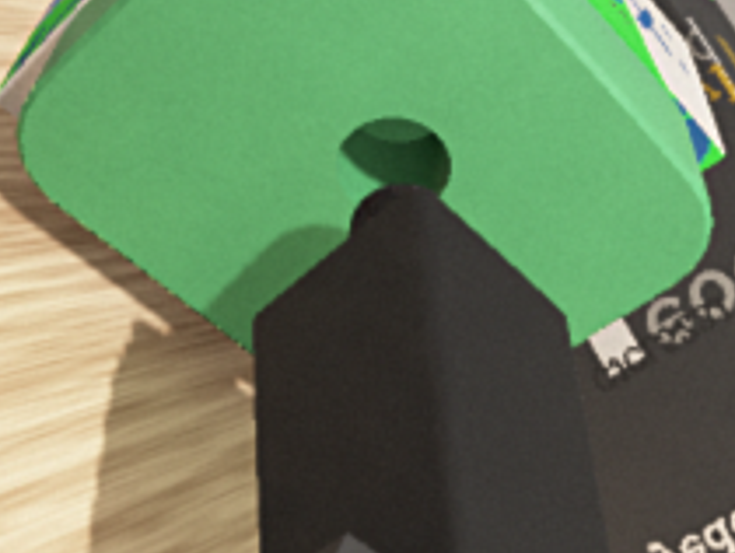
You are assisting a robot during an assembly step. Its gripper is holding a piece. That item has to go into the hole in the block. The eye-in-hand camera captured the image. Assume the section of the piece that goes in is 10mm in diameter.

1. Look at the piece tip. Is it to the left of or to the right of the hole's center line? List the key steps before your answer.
Tip at [400, 224], hole at [393, 167]
Gap along the axis ≈ 7.3 mm
Pushed straight in, it lands at [402, 184]
Its miss has a component of 10.6 px to the right
Scale that way ≈ 10.17 px/mm
Offset = 10.6 / 10.17 = 1.0 mm
Final answer: right
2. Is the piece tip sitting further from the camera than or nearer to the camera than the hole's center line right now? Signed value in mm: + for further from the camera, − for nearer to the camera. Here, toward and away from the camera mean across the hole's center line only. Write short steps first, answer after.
Tip at [400, 224], hole at [393, 167]
Gap along the axis ≈ 7.3 mm
Pushed straight in, it lands at [402, 184]
Its miss has a component of 16.6 px further from the camera
Scale that way ≈ 8.53 px/mm
Offset = 16.6 / 8.53 = 1.9 mm
Final answer: +1.9
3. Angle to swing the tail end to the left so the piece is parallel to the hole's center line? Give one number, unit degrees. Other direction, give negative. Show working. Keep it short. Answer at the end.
Tip at [400, 224]
30 mm back along its center line: [423, 437]
If it were straight, that would be at [389, 437]
The difference has a component of 34.0 px to the right
At about 12.95 px/mm, that's 34.0 / 12.95 = 2.6 mm
Its tail end leans asin(2.6 / 30) = 5° that way, so its tip points to the left
Final answer: +5
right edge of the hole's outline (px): [451, 170]
